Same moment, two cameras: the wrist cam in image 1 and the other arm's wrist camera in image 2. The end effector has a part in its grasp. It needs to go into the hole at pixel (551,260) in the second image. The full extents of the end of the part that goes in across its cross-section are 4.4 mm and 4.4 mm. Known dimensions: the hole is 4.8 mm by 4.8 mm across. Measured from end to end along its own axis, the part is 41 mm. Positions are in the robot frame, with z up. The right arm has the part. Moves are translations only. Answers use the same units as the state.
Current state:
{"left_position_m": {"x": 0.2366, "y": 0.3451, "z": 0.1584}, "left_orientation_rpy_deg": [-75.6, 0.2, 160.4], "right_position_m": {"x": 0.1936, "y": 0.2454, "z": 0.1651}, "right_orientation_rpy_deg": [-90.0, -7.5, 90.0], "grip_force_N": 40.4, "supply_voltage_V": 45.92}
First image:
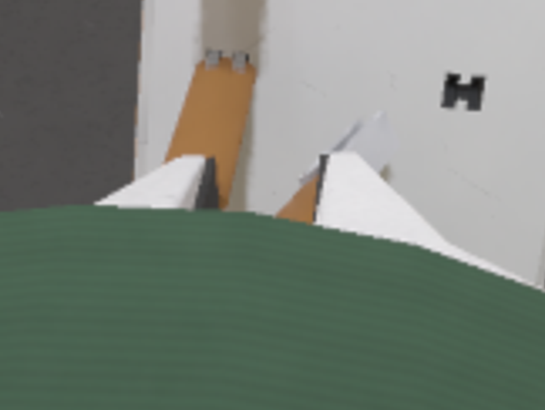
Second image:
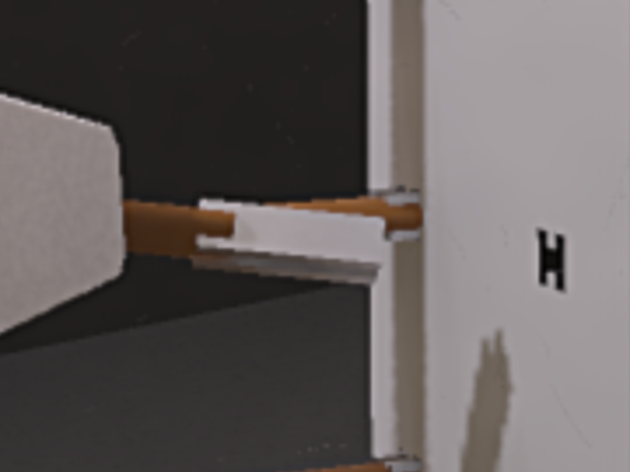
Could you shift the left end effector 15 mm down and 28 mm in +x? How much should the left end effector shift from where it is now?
{"x": 0.0280, "y": 0.0000, "z": -0.0150}
